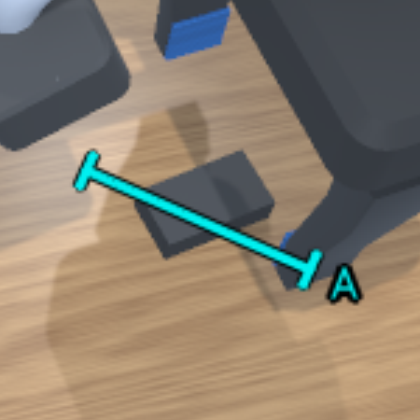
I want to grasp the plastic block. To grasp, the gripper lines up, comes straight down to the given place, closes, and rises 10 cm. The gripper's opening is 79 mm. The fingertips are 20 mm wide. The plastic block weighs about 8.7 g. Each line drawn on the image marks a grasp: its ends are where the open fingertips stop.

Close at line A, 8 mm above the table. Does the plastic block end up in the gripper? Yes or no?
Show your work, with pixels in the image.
Open fingertips: (86, 170) and (309, 269)
Way in: clear.
The fingers overlap it by 3 mm from their tips.
Width at the pads: 35 mm
Once gripped, the pads press on it head-on.
Weight: about 8.7 g
Center of mass: (203, 204), 8 mm horizontally from the middle of where it's gripped
The pads can hold that.
Answer: Yes
